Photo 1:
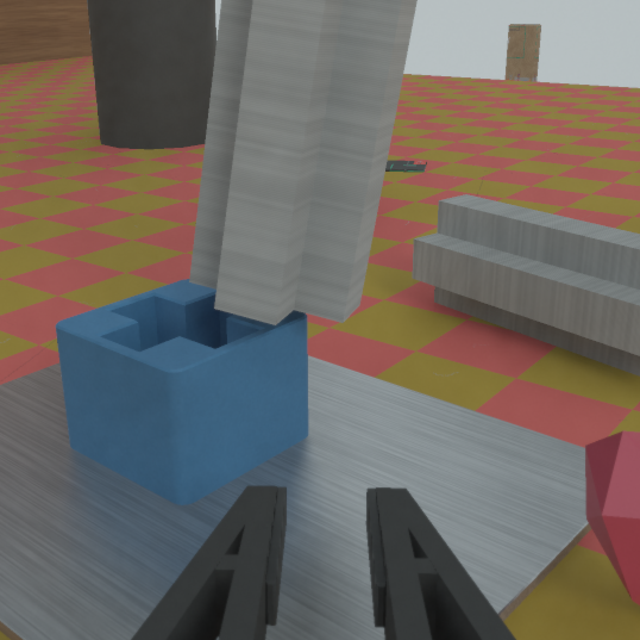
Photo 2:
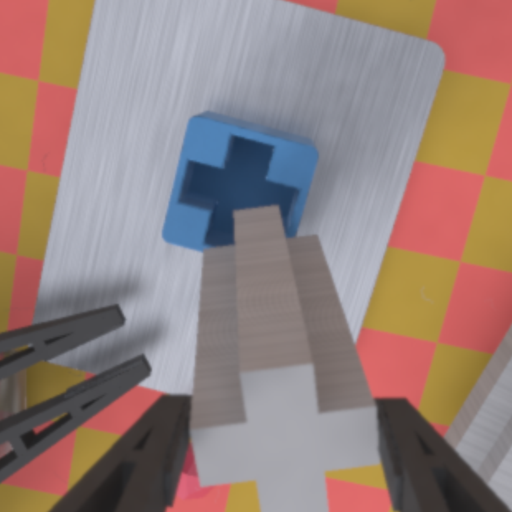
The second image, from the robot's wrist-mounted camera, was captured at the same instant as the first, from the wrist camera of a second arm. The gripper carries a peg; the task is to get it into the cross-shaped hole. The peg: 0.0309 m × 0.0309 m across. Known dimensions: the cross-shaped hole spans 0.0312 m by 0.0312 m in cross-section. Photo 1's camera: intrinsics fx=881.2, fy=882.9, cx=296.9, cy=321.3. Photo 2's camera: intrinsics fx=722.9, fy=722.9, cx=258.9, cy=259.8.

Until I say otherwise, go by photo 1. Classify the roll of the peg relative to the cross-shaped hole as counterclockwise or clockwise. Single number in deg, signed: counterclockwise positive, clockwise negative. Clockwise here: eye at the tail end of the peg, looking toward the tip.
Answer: 21.8
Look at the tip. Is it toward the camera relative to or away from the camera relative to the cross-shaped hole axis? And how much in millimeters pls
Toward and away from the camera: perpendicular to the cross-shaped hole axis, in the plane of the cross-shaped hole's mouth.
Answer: 3.1 mm toward
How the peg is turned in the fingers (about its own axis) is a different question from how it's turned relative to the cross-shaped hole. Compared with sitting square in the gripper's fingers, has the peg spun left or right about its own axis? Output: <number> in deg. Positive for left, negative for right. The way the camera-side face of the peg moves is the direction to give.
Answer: -6.7
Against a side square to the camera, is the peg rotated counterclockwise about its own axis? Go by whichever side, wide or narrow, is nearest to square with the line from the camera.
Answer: no
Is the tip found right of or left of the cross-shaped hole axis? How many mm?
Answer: 18.1 mm right
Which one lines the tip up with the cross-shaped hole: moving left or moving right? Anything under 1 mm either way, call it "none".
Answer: left
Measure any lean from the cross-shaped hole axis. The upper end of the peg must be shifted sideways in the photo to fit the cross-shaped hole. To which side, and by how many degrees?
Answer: Left, 9.5°
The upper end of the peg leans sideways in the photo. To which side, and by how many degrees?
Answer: Right, 9.5°
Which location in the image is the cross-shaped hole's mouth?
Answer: (182, 318)
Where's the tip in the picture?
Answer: (275, 293)
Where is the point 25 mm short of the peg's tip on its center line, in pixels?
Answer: (294, 165)
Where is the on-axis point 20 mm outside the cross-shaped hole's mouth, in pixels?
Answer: (175, 218)
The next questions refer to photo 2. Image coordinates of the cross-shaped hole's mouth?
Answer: (238, 195)
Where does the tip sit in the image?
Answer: (263, 261)
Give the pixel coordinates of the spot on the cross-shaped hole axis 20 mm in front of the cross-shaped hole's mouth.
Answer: (233, 208)
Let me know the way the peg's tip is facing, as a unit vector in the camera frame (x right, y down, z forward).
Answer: [-0.04, -0.38, 0.92]
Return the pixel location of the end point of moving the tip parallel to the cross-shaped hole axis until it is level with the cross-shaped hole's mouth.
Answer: (263, 256)
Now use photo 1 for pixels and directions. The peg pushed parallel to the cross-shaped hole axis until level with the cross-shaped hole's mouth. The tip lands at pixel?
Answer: (275, 319)
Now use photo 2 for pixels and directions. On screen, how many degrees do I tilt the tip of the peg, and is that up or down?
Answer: 8.3°, down
